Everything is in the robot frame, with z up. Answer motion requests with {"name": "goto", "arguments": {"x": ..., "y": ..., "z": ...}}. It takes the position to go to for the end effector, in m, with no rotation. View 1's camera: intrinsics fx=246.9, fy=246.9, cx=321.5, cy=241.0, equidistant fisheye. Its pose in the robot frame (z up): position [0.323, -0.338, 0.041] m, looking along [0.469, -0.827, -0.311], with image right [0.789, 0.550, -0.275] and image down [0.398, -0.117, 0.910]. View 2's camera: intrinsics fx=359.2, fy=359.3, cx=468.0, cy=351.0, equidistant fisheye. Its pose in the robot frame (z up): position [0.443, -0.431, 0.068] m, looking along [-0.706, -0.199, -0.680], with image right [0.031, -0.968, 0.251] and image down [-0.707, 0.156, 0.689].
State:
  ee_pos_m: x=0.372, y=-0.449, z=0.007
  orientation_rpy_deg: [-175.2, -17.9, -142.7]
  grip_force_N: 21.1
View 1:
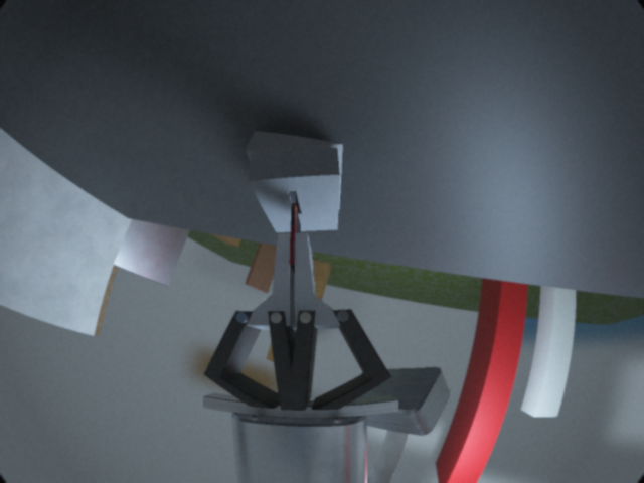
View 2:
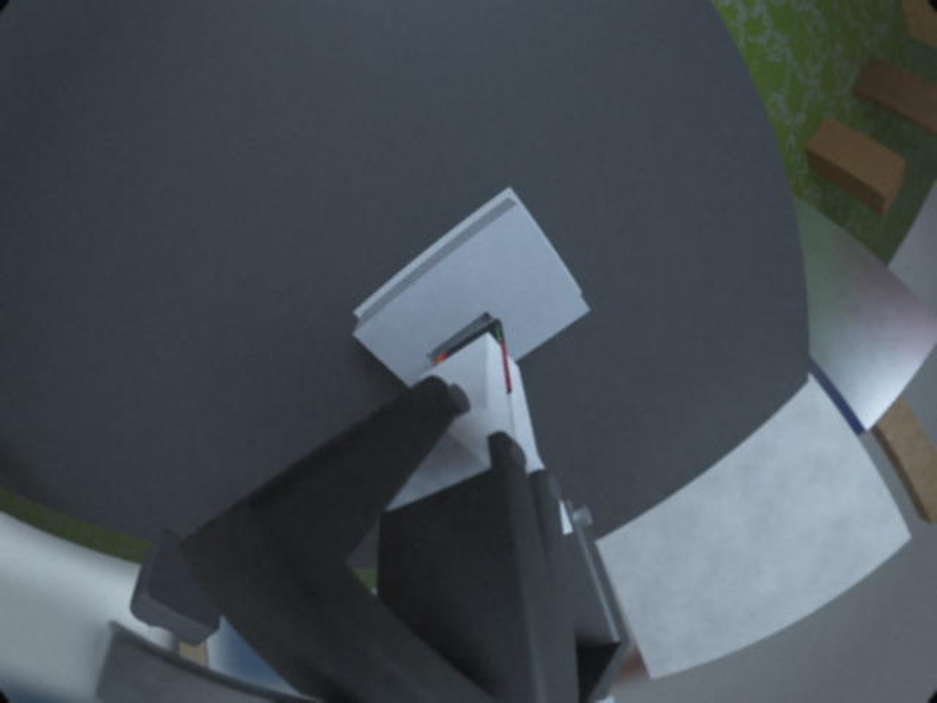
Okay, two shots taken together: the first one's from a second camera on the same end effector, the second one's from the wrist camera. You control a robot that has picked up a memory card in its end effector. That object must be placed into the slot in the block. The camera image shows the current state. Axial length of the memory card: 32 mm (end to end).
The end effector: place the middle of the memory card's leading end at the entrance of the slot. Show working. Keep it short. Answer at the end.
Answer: Now at x=0.372, y=-0.449, z=0.007
Move by x=-0.003, y=0.002, z=-0.005
x: 0.372 - 0.003 = 0.369
y: -0.449 + 0.002 = -0.447
z: 0.007 - 0.005 = 0.002
Final answer: {"name": "goto", "arguments": {"x": 0.369, "y": -0.447, "z": 0.002}}

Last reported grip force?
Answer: 21.1 N
